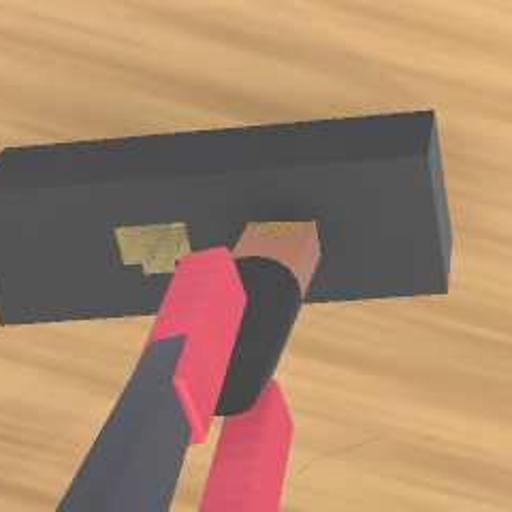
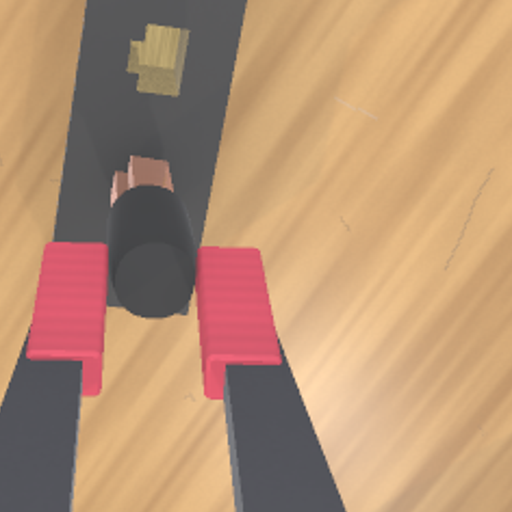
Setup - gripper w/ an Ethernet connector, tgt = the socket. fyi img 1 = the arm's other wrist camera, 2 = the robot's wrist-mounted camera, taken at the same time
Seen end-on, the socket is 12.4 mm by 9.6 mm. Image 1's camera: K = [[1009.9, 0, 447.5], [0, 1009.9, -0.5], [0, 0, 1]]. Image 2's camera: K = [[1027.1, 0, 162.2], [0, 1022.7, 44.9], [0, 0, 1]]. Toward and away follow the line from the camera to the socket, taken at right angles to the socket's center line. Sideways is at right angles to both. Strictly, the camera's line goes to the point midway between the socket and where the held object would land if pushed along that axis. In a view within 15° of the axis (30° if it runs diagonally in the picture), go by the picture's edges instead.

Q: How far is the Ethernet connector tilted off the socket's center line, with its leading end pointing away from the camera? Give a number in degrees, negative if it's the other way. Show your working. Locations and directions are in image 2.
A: If it were straight, the Ethernet connector would be seen about 26° from end-on
It's seen about 22° from end-on
Its tail end leans 26 - 22 = 4° closer to the camera, so its leading end points farther from the camera
Answer: +4

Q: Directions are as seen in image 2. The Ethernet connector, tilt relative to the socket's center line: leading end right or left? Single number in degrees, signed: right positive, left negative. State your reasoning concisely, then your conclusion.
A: Leading end at (143, 187)
30 mm back along its center line: (152, 263)
If it were straight, that would be at (147, 274)
The difference has a component of 6.0 px right
At about 6.63 px/mm, that's 6.0 / 6.63 = 0.9 mm
Its tail end leans asin(0.9 / 30) = 2° that way, so its leading end points left
Answer: -2

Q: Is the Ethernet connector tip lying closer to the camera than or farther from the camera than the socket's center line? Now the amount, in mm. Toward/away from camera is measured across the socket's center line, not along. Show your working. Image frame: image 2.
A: Image 2: leading end at (143, 187), socket at (162, 60)
Image 1: leading end at (285, 238), socket at (153, 243)
Let g be the gap along the axis, d the offset away from image 2's camera, and s the offset to the right in image 2
s ≈ -5.3 mm
In image 2 it looks 22.2 mm out along the axis: 0.32 g + 0.95 d + 0.04 s = 22.2
In image 1 it looks -10.5 mm out along the axis: 0.61 g - 0.62 d - 0.5 s = -10.5
Solving: g = 1.8 mm, d = 23.0 mm
Answer: Farther, 23.0 mm

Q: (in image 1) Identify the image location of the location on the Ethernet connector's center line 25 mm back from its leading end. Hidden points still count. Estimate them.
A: (239, 331)

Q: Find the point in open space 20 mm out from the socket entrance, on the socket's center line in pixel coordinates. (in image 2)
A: (168, 101)

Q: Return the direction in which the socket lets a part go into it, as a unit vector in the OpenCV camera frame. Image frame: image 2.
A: [-0.04, -0.30, 0.95]

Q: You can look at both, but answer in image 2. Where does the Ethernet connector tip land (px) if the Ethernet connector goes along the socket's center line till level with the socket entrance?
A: (143, 183)

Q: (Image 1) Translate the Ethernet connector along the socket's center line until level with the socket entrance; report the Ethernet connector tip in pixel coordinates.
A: (287, 232)
